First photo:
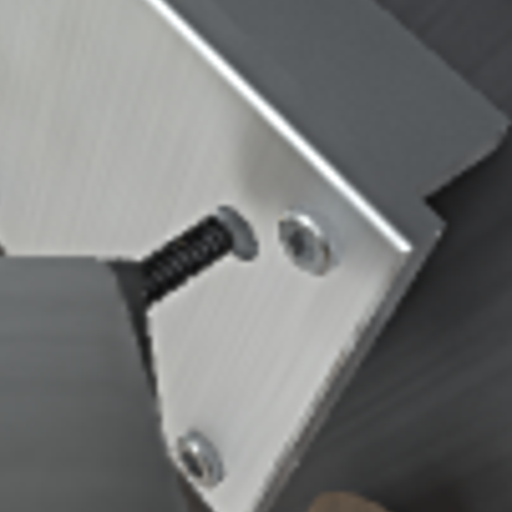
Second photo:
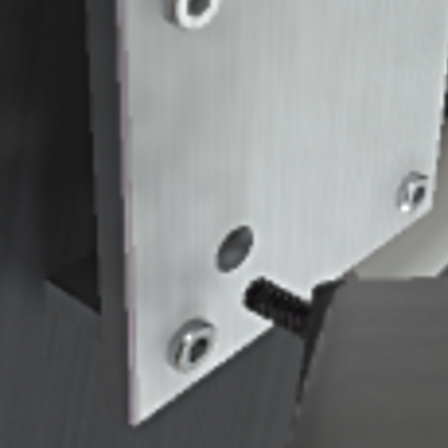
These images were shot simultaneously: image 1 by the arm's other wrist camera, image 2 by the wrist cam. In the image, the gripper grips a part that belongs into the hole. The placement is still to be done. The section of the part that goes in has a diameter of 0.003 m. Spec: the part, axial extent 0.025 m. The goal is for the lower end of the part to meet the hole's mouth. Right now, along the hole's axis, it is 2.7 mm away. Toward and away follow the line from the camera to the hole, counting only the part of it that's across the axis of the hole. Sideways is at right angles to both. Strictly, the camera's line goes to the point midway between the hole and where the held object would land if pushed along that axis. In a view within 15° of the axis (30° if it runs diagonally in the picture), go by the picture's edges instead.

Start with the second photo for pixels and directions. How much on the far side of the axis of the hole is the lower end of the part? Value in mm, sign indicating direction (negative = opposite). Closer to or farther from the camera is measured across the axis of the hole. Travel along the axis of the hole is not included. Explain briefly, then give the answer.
The second photo: tip at [253, 292], hole at [235, 249]
The first photo: tip at [221, 232], hole at [235, 233]
Let g be the gap along the axis, d the offset away from the second photo's camera, and s the offset downward in the second photo
s ≈ 2.3 mm
In the second photo it looks 3.3 mm out along the axis: 0.83 g + 0.56 d - 0.01 s = 3.3
In the first photo it looks -0.6 mm across the axis (down is positive): -0.88 d + 0.48 s = -0.6
Solving: g = 2.7 mm, d = 1.9 mm
=> 1.9

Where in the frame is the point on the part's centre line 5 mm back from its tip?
[297, 315]

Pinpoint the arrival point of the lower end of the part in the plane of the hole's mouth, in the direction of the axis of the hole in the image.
[230, 279]

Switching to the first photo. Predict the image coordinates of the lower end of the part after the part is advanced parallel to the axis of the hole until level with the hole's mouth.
[250, 214]
